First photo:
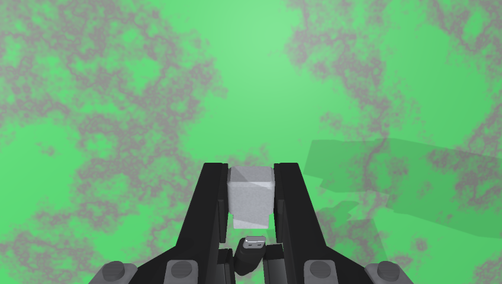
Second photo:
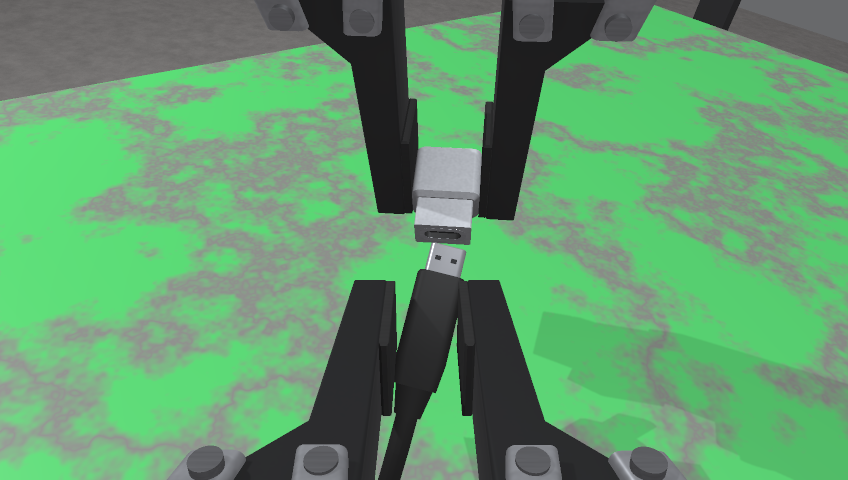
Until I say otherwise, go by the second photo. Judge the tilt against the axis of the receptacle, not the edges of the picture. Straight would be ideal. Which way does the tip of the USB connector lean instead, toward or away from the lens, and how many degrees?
Toward the lens, 17°
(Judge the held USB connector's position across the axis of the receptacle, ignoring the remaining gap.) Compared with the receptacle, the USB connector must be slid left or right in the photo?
Left
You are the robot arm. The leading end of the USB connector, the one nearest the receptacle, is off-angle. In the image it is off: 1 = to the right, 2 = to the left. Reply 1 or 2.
1
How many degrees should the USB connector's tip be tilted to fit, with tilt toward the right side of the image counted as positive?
-9°
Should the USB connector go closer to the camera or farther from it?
Farther
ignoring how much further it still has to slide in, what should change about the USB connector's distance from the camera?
make it farther
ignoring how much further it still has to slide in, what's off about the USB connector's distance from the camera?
it's too close
